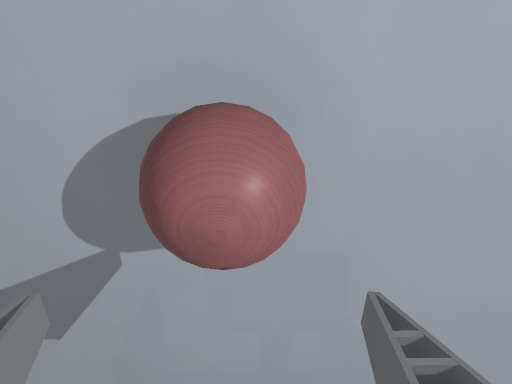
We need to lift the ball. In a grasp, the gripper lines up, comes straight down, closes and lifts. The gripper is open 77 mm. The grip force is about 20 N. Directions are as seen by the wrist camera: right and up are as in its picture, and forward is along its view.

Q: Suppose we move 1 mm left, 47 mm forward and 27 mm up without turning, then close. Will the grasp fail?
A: No

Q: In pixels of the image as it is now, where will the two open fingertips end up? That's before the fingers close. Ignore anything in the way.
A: (111, 195) and (324, 195)

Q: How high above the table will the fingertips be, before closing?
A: 34 mm

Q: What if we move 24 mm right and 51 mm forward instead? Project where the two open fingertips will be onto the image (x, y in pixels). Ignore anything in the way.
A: (185, 267) and (391, 267)

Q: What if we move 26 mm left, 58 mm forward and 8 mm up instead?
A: (57, 243) and (255, 243)
